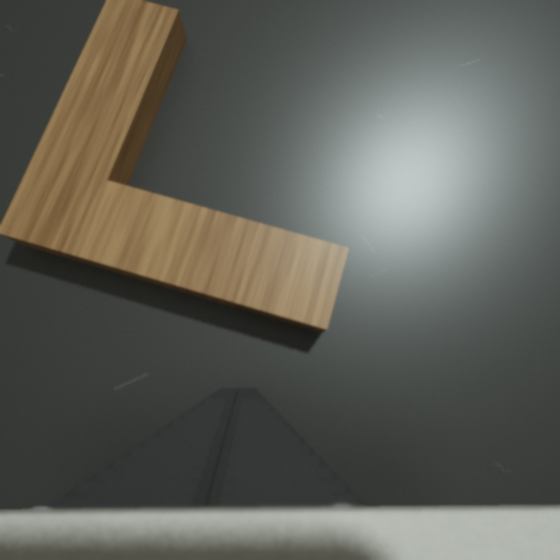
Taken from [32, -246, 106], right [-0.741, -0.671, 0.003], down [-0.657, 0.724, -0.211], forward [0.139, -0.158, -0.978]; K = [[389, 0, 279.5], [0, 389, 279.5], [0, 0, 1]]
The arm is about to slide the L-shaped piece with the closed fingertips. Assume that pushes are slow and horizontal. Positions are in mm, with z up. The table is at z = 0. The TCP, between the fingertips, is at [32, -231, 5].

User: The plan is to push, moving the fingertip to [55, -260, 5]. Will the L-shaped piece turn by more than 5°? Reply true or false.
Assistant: true
